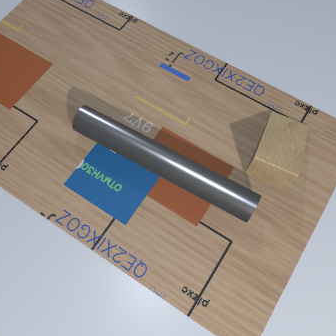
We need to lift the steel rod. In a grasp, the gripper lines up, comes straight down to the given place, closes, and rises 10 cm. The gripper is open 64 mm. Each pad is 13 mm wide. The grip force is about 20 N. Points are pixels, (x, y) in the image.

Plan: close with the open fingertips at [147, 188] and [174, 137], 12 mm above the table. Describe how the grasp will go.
It's held firmly, and lifts cleanly.
